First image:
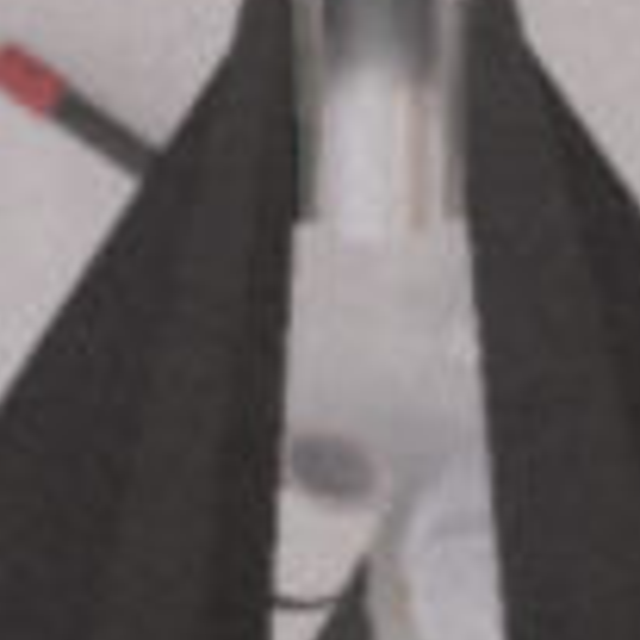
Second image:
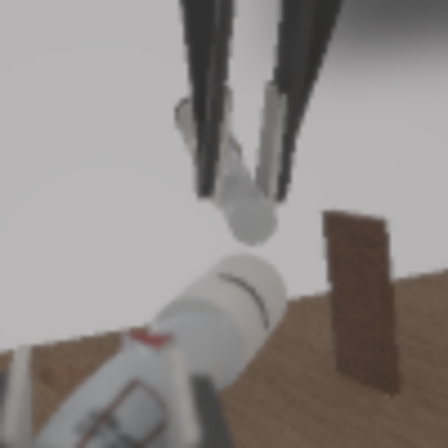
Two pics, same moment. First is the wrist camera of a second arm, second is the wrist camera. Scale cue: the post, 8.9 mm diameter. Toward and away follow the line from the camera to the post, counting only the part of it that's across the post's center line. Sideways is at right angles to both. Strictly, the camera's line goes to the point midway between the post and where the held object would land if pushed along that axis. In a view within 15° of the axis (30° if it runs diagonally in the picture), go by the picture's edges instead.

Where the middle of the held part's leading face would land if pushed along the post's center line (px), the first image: (324, 193)
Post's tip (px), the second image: (253, 222)
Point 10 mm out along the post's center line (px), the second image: (260, 235)
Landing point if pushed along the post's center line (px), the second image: (224, 242)
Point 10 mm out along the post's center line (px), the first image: (381, 310)
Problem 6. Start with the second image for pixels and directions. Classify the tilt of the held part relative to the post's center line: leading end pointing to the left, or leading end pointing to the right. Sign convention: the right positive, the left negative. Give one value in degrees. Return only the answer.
20
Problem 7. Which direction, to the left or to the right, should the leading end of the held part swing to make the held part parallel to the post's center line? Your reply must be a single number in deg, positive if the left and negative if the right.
20
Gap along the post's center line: 32.1 mm
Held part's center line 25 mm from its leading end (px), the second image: (196, 345)
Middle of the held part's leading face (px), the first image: (332, 466)
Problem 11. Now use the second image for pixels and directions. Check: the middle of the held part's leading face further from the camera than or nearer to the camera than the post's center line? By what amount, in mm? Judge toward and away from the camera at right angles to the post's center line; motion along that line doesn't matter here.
1.1 mm further
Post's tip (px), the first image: (380, 217)
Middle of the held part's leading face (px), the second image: (245, 294)
